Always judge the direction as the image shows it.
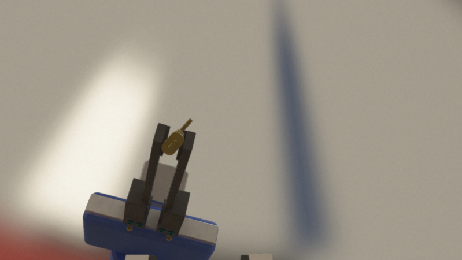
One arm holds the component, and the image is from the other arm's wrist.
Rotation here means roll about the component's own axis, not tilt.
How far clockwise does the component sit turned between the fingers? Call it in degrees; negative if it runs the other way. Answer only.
27
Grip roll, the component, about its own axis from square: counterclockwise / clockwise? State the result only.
clockwise
